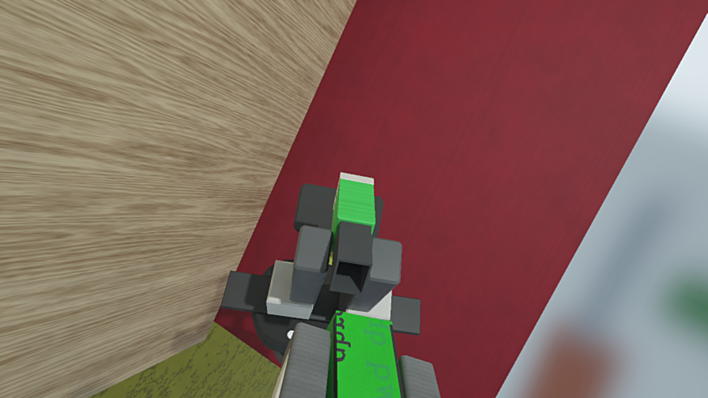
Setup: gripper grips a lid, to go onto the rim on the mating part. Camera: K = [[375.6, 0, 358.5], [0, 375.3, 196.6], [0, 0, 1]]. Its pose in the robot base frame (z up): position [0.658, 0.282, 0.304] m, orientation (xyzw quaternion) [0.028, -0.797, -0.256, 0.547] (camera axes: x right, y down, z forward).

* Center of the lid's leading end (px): (351, 336)
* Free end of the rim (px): (350, 277)
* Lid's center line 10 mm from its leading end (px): (353, 368)
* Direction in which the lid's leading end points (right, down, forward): [-0.06, -0.57, 0.82]
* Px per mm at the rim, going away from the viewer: 1.9
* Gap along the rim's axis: 27.8 mm
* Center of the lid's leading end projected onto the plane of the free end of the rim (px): (353, 269)
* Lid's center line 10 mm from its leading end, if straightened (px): (350, 368)
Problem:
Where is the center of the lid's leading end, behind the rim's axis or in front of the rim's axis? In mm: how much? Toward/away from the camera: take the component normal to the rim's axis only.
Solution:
In front, 4.0 mm
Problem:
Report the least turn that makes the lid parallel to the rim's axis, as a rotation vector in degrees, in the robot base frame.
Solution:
[-1, 4, 0]
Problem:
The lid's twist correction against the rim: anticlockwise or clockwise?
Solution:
The twist correction is anticlockwise.
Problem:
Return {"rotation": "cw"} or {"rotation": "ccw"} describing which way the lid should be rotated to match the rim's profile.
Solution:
{"rotation": "ccw"}
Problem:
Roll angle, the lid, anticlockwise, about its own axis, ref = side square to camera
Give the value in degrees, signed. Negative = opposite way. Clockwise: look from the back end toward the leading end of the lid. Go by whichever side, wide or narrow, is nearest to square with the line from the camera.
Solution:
-22.5
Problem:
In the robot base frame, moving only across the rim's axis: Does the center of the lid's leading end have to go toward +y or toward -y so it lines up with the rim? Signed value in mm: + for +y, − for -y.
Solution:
4.0
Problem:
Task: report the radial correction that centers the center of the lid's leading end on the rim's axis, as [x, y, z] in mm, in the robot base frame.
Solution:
[-0.8, 4.0, 0.0]
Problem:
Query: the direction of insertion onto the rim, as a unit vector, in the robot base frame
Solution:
[-0.87, -0.17, -0.47]
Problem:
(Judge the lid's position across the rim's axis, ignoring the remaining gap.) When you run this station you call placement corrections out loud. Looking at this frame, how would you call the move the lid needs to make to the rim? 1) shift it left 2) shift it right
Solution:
1
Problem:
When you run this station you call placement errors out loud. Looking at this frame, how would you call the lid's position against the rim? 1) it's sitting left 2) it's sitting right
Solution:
2
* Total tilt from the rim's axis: 4.0 degrees
